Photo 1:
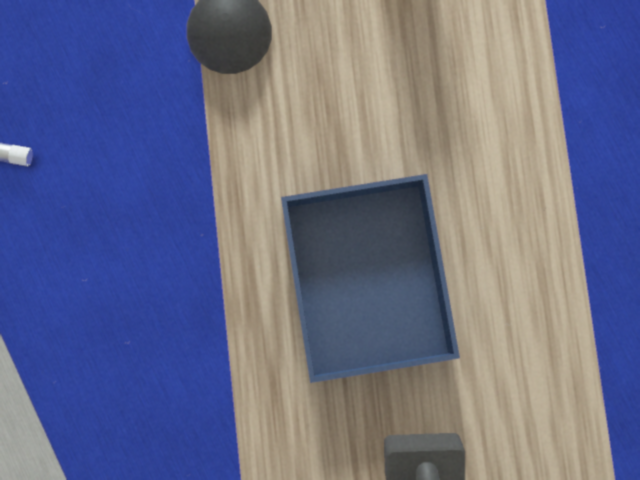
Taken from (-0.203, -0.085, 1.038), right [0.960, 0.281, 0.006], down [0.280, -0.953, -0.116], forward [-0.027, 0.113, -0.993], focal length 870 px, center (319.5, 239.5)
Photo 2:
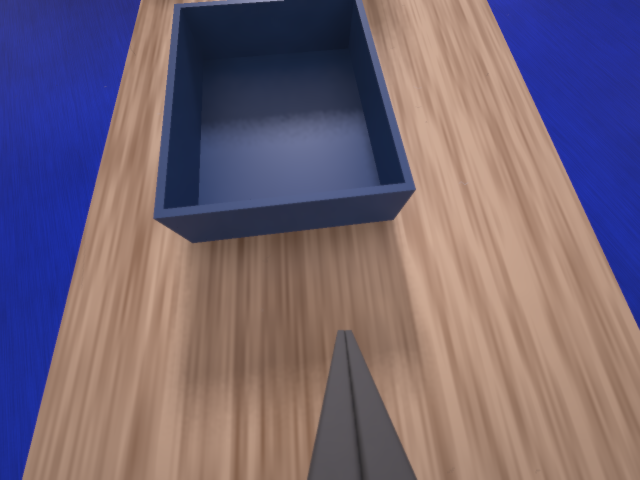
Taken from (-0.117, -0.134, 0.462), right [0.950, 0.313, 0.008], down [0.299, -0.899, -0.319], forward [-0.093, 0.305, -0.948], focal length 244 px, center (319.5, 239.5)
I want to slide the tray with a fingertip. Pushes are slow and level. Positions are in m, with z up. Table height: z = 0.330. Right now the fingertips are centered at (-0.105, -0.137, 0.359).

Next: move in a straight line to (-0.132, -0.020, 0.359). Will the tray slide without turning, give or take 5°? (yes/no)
no

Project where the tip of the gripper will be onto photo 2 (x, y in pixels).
(357, 105)

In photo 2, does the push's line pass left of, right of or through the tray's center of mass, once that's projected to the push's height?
Right of it
